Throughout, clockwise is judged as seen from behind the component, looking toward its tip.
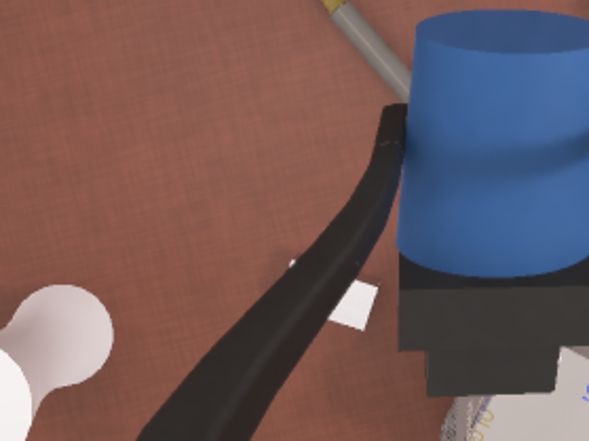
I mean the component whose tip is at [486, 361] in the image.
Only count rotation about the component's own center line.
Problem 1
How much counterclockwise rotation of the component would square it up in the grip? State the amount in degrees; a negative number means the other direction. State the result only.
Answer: -6
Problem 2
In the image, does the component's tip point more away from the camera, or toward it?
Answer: Away
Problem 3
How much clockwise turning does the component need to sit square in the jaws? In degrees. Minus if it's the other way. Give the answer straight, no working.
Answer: 6
